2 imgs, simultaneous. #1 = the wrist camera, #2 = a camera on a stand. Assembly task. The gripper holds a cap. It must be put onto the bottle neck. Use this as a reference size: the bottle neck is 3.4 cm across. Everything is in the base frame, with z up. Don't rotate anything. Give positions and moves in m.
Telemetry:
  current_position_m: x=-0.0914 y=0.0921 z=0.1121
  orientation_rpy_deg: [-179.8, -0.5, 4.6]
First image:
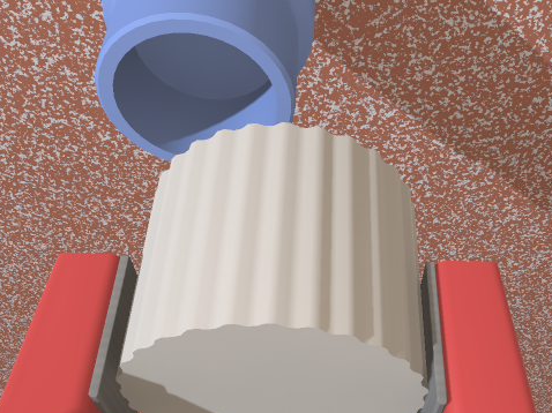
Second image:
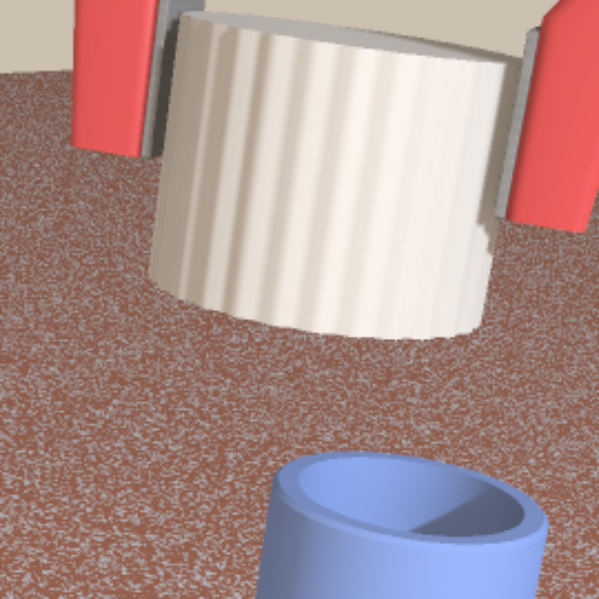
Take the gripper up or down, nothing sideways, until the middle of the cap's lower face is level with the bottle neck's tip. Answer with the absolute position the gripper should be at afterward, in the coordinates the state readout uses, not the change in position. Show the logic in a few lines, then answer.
Now at x=-0.0914 y=0.0921 z=0.1121
Move by x=0.0000 y=0.0000 z=-0.0213
x: -0.0914 + 0.0000 = -0.0914
y: 0.0921 + 0.0000 = 0.0921
z: 0.1121 - 0.0213 = 0.0908
Answer: x=-0.0914 y=0.0921 z=0.0908
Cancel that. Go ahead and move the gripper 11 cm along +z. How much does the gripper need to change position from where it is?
x=0.0000 y=0.0000 z=0.1100
